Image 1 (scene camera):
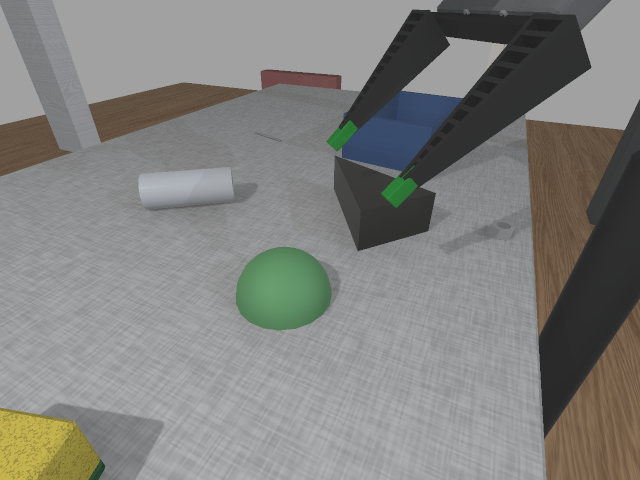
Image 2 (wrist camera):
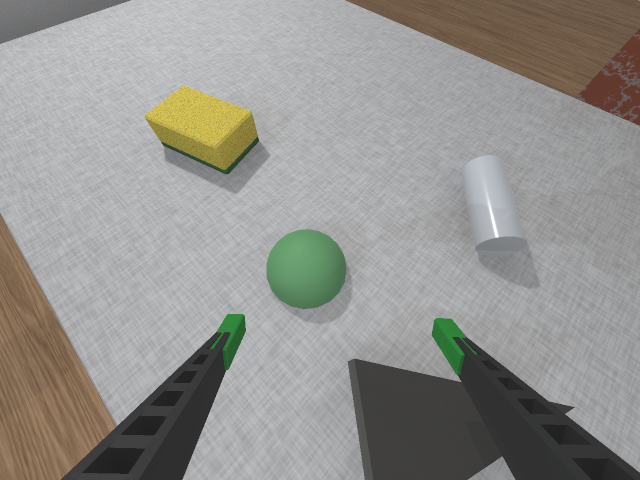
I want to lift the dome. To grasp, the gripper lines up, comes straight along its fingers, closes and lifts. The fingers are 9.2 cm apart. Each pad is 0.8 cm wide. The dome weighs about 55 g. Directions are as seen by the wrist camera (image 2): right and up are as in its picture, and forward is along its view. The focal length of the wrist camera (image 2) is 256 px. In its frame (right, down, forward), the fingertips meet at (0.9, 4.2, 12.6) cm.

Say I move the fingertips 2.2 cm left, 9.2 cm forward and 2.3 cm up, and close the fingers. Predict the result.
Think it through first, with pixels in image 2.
Open fingertips: (251, 260) and (359, 263)
Their height above the table: 1.1 cm
Way in: clear.
The fingers overlap it by 2.8 cm from their tips.
Width at the pads: 6.7 cm
Once gripped, the pads press on it about 15° from head-on.
Weight: about 55 g
Center of mass: (306, 263)
The pads can hold that.
Answer: It's held firmly, and lifts cleanly.

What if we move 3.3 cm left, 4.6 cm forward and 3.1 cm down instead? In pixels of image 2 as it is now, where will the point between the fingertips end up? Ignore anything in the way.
(285, 348)

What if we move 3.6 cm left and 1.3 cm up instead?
(266, 298)

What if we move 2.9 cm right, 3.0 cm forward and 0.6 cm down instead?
(382, 317)

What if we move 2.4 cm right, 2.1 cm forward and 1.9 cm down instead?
(377, 345)
